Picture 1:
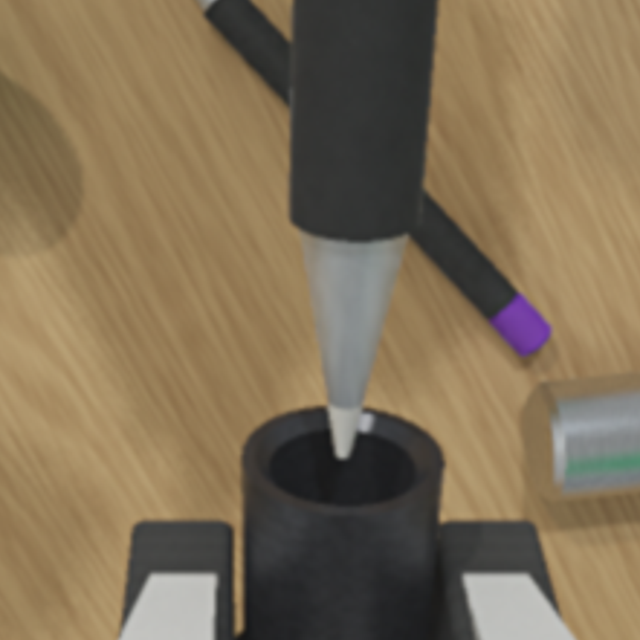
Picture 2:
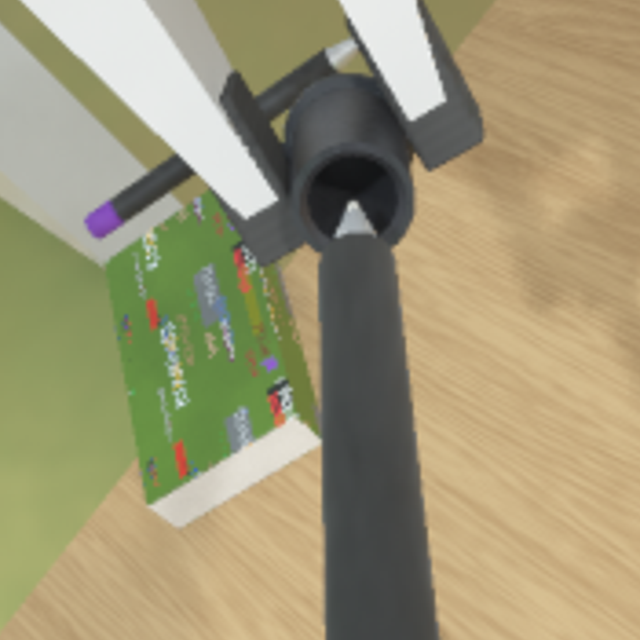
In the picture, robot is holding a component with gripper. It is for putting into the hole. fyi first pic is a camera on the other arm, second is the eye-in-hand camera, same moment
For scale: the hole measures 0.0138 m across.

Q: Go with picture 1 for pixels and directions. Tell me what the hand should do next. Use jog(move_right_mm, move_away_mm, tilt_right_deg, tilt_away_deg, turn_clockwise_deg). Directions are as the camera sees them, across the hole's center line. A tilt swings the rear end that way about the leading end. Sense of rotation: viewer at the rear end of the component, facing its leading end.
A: jog(0.0, 0.0, 0, 0, 0)
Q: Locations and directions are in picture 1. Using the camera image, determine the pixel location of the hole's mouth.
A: [342, 456]
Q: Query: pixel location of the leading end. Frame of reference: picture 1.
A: [342, 454]
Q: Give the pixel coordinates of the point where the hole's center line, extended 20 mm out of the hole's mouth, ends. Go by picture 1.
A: [352, 255]
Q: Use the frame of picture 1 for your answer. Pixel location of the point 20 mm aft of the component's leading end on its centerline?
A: [352, 254]
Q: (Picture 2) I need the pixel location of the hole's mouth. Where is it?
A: [353, 204]
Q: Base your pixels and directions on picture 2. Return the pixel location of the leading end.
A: [353, 204]
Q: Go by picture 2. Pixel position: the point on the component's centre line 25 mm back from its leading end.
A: [357, 274]
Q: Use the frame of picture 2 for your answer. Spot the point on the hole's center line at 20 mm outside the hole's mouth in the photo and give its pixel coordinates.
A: [356, 258]
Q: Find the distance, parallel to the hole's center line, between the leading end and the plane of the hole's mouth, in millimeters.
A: 0 mm
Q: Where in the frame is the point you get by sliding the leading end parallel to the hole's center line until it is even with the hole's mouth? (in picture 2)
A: [353, 204]
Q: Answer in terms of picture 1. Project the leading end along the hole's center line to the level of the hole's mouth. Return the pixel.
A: [342, 456]
